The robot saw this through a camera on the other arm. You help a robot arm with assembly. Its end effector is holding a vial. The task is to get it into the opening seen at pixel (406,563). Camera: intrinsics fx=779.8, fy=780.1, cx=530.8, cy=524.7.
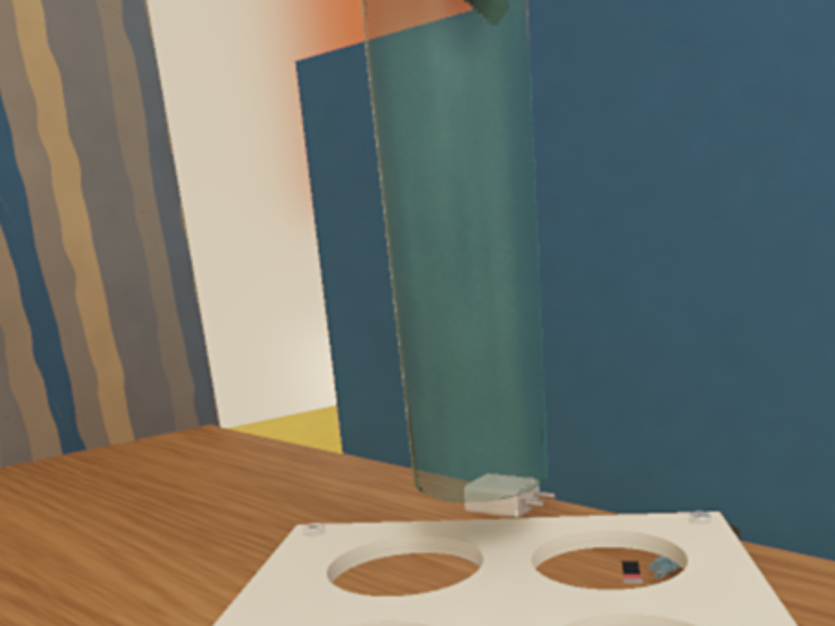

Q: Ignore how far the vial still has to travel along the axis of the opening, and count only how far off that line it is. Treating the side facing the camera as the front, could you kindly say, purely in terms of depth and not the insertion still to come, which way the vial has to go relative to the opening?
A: Toward the front

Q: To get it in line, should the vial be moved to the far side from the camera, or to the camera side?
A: To the camera side, 7.7 mm.

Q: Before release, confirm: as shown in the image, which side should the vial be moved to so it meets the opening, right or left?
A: Left

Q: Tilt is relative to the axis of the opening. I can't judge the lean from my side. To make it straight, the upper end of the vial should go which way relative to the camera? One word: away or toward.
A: away

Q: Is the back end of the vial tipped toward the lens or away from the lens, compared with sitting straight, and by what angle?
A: Toward the lens, 2°

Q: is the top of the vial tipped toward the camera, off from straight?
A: yes
